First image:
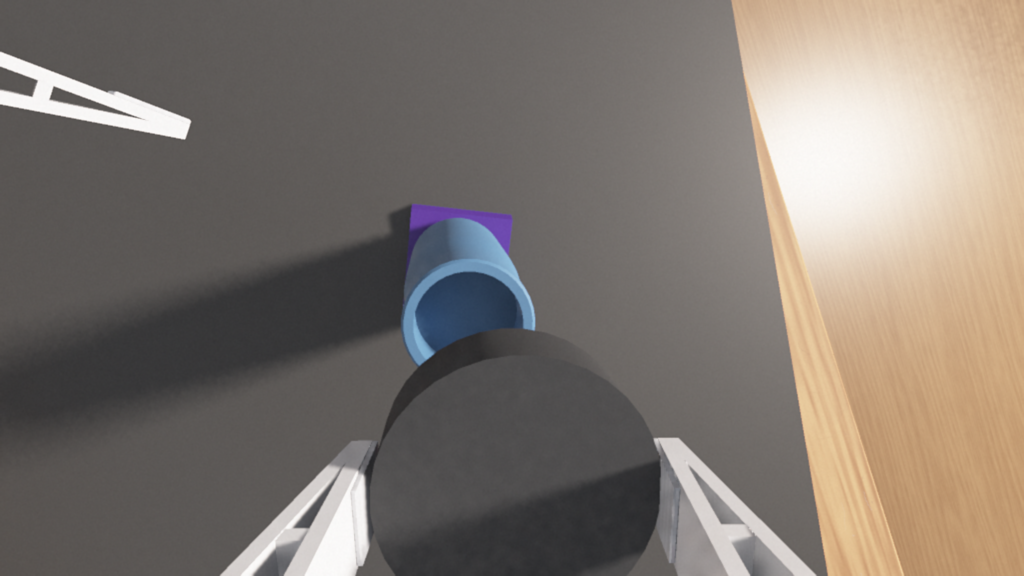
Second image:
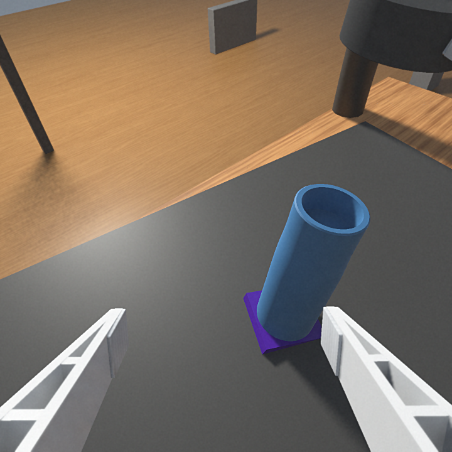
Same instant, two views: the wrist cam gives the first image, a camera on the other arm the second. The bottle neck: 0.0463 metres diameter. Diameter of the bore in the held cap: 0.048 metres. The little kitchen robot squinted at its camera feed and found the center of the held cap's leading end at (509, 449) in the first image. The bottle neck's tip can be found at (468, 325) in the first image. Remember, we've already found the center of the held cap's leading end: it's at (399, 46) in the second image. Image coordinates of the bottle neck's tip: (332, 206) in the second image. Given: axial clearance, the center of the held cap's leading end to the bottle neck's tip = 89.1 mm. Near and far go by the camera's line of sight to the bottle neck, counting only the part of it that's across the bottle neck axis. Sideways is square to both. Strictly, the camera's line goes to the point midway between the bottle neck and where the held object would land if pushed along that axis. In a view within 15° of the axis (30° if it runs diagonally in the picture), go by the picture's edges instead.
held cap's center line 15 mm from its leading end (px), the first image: (516, 483)
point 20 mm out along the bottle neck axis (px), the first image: (472, 342)
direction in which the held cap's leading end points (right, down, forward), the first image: [-0.10, -0.17, 0.98]
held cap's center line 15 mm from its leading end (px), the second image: (415, 7)
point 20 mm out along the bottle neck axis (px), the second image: (344, 180)
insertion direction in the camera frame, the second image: [-0.11, 0.70, 0.70]
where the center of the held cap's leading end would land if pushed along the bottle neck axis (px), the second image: (331, 202)
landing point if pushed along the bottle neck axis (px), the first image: (480, 330)

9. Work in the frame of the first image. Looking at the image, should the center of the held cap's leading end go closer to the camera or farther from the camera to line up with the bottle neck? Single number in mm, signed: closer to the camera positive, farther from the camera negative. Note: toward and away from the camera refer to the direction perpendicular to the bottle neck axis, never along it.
+2.6

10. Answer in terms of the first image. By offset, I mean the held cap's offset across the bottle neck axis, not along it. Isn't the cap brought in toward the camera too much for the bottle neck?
No

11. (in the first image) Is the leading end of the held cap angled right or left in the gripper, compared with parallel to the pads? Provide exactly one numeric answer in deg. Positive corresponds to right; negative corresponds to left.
-5

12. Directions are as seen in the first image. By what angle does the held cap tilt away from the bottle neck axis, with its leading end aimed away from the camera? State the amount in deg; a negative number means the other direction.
+3

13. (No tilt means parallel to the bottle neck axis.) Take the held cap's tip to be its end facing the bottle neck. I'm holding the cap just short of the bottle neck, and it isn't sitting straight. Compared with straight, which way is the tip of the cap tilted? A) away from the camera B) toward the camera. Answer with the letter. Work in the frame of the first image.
A

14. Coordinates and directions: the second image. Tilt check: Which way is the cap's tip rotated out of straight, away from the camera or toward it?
The tip is rotated 3° away from the camera.

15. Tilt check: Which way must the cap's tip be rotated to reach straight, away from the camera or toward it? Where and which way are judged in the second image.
The tip must be rotated 3° toward the camera.
